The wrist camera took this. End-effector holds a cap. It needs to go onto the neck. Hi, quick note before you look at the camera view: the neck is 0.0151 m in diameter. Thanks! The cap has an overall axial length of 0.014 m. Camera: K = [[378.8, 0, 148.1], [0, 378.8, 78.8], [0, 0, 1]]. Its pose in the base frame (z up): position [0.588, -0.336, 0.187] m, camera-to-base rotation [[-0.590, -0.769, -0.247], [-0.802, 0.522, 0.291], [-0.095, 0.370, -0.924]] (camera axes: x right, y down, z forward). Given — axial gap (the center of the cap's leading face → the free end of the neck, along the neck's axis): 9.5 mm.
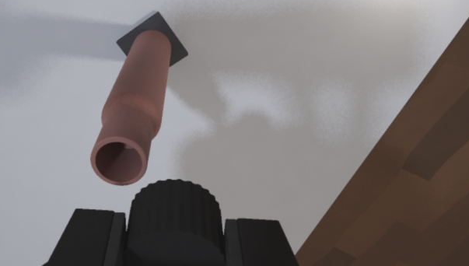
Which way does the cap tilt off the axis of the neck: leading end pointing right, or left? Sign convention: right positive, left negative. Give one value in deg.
-1

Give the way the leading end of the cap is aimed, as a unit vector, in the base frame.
[0.10, -0.06, -0.99]

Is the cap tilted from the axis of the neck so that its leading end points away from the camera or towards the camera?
Towards

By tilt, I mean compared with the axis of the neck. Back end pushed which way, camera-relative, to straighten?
Toward the camera.

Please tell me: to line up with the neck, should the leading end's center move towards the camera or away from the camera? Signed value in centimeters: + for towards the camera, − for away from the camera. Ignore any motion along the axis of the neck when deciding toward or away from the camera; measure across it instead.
+0.48

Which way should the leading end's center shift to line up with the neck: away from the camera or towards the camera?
Towards

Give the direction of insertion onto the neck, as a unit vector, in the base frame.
[0.00, 0.00, -1.00]

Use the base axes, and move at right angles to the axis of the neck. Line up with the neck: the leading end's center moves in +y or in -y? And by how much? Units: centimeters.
0.82 cm +y

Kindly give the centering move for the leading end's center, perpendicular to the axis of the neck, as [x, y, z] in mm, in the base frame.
[14.5, 8.2, 0.0]
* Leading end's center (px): (175, 212)
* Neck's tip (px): (118, 162)
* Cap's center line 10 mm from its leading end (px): (174, 248)
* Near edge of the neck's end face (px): (121, 137)
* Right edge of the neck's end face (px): (147, 167)
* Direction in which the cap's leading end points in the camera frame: [0.09, -0.47, 0.88]
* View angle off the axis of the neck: 36°
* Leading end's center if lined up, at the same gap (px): (111, 185)
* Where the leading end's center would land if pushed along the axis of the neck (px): (176, 187)
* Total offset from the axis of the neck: 1.67 cm
